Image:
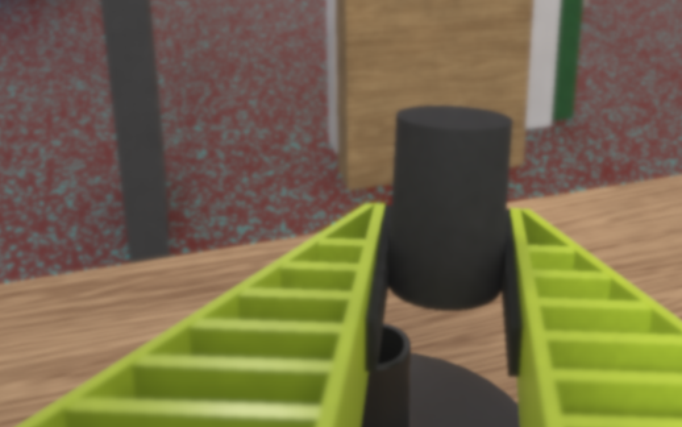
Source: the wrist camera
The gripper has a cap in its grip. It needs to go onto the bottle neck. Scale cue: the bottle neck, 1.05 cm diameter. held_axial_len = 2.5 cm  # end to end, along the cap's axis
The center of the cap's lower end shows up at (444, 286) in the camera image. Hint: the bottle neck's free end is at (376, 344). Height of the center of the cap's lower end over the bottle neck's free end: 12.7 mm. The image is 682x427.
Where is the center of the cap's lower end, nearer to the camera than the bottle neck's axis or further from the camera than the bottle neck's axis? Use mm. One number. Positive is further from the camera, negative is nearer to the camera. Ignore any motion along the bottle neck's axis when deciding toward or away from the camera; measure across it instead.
-3
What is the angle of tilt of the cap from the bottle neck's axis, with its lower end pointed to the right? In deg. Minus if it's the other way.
-2
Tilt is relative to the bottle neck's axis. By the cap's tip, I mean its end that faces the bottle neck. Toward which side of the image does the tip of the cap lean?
Left
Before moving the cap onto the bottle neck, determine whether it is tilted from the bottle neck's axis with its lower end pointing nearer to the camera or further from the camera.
nearer
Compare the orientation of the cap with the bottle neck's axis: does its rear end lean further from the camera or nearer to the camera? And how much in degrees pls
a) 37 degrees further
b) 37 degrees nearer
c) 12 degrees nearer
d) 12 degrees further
d
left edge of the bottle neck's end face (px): (341, 344)
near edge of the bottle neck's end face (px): (374, 369)
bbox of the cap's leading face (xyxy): [387, 264, 501, 312]
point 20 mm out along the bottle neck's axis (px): (376, 228)
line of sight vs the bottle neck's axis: 51 degrees
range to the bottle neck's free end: 12.9 cm
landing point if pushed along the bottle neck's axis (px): (442, 359)
